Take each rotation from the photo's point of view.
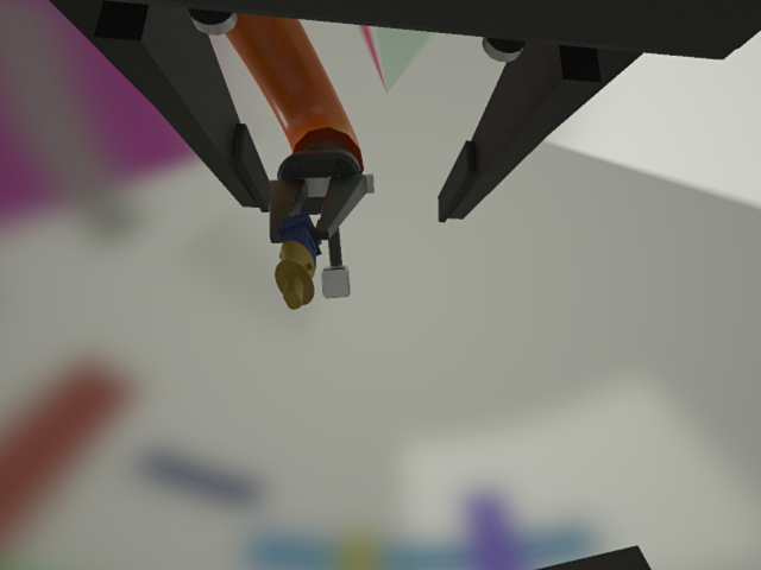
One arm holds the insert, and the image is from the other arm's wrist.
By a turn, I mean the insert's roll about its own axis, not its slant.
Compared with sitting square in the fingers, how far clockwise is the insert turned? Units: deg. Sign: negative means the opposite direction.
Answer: -16.3
